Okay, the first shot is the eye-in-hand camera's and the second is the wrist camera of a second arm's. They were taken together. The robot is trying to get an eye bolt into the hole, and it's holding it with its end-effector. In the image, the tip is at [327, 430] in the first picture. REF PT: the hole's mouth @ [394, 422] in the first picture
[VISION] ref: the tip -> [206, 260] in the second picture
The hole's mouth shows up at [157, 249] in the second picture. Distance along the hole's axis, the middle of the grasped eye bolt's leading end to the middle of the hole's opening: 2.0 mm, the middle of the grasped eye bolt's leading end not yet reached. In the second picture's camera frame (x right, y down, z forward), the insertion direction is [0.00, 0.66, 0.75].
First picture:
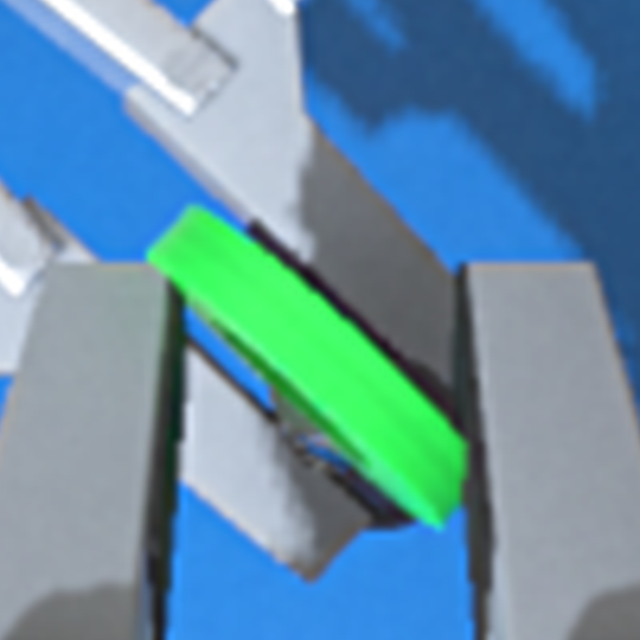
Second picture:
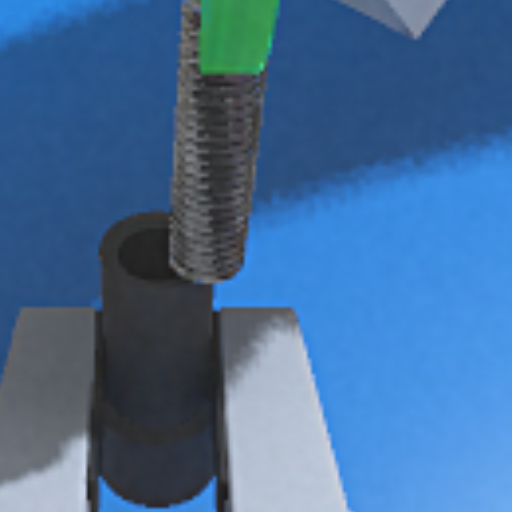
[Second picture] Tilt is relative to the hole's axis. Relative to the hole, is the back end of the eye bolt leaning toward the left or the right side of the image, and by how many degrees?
Toward the right side, 2 degrees
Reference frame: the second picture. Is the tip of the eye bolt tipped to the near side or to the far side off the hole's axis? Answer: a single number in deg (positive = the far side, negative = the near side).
1
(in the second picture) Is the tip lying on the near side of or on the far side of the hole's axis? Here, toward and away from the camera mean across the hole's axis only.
Near side
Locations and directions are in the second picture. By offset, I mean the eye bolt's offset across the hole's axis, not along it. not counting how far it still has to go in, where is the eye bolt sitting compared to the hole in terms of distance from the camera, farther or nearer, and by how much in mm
nearer, 3.8 mm
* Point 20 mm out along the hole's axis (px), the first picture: [403, 391]
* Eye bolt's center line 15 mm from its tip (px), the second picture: [216, 140]
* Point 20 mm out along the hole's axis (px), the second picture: [157, 87]
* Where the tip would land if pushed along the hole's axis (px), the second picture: [205, 274]
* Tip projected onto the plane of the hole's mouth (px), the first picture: [327, 433]
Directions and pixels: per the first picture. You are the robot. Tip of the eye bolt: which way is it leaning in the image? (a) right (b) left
a
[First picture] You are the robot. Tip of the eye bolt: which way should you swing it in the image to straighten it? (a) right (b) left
b
